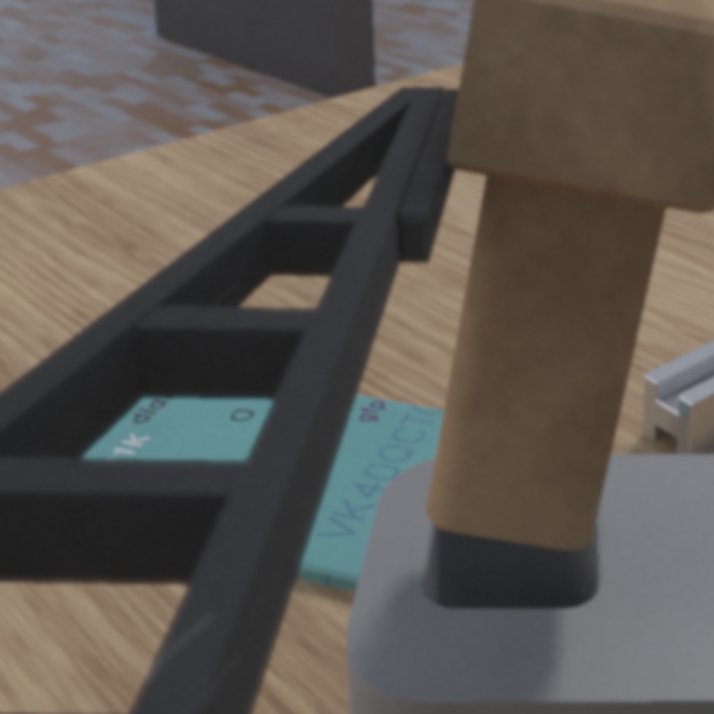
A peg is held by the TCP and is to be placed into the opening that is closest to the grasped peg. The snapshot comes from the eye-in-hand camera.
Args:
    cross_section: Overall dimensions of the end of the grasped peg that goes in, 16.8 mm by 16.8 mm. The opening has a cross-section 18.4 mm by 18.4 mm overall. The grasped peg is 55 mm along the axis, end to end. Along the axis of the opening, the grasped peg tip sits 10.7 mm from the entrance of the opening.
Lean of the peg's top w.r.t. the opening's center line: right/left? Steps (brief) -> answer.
Bottom at (513, 486)
50 mm back along its center line: (606, 26)
If it were straight, that would be at (512, 19)
The difference has a component of 94.0 px right
At about 10.8 px/mm, that's 94.0 / 10.8 = 8.7 mm
Its top leans asin(8.7 / 50) = 10° that way, so its bottom points left
Final answer: right
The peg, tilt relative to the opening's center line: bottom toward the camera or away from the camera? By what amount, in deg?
0°
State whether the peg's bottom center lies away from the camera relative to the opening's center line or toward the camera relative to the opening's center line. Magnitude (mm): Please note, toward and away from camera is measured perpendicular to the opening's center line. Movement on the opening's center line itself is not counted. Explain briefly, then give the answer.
Bottom at (513, 486), opening at (514, 544)
Gap along the axis ≈ 10.7 mm
Pushed straight in, it lands at (514, 573)
Its miss has a component of 28.7 px toward the camera
Scale that way ≈ 6.46 px/mm
Offset = 28.7 / 6.46 = 4.4 mm
Final answer: toward, 4.4 mm
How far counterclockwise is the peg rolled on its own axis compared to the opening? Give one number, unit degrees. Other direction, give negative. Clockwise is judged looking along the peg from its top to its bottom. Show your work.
Across its bottom, its midline runs from (433, 473) to (593, 499)
Matched to the opening, that would run from (433, 474) to (593, 498)
So it's rolled about 1° clockwise
Final answer: -1
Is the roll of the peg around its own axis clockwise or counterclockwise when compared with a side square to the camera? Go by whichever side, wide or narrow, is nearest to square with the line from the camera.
counterclockwise
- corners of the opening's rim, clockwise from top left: (440, 490), (596, 490), (600, 605), (420, 606)
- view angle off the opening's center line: 51°
